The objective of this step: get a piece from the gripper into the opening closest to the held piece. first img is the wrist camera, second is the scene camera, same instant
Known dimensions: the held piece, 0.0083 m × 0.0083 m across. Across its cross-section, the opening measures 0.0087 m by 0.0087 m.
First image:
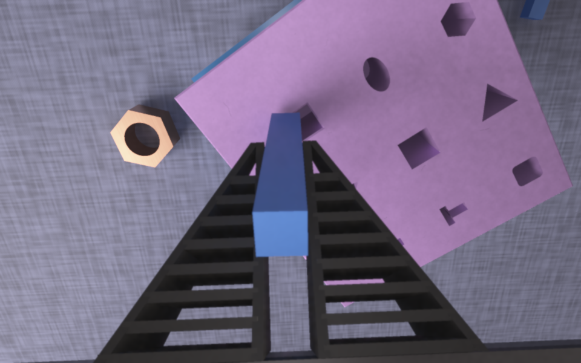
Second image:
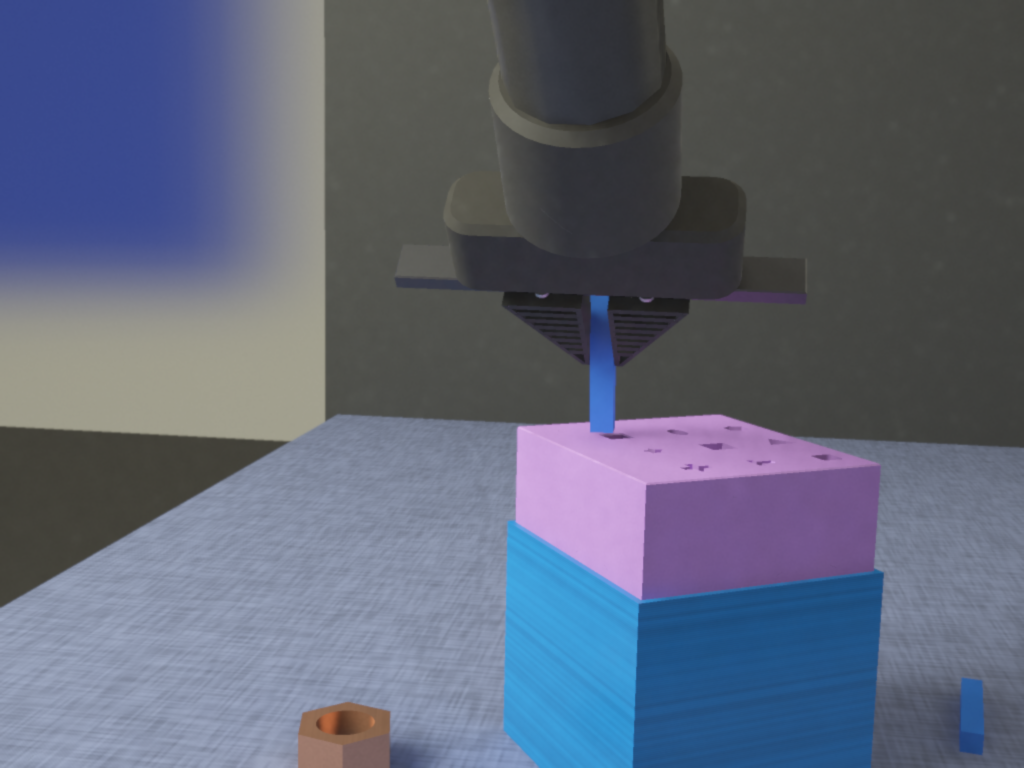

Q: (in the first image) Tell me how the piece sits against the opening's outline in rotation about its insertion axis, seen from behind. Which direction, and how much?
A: Clockwise, 33 degrees
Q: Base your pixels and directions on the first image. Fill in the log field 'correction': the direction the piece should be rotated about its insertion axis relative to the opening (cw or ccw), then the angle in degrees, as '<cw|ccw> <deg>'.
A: ccw 33
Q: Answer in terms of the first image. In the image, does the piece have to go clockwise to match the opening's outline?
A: No.
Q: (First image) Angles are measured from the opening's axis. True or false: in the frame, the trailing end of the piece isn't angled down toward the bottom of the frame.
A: False
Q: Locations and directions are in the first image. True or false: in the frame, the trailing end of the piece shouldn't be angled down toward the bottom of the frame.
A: True
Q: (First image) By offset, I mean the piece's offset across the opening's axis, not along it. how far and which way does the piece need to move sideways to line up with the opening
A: 5.1 mm right
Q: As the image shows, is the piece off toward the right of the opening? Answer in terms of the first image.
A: No
